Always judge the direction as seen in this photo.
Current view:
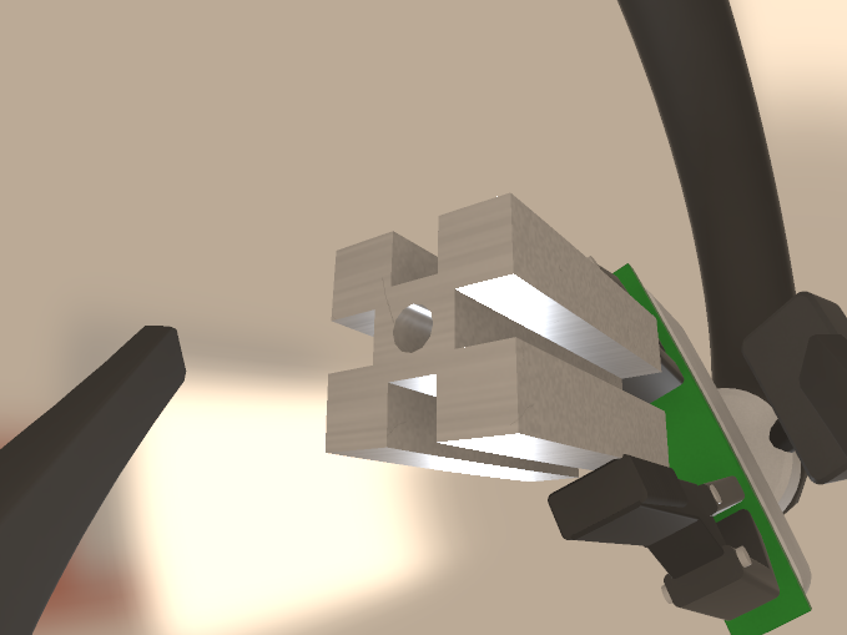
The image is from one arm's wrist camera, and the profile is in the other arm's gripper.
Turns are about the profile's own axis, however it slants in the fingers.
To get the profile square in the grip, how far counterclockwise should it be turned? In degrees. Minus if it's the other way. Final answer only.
23
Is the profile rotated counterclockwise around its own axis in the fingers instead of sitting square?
No
